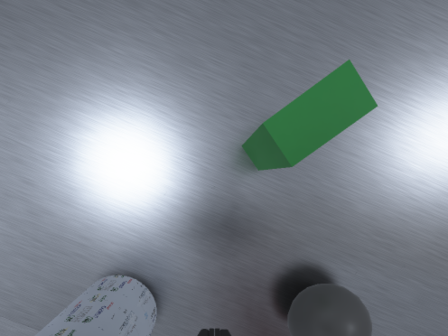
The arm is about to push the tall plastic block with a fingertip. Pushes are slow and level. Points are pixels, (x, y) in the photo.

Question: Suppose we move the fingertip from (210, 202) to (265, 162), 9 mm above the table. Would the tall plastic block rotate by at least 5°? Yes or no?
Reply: Yes
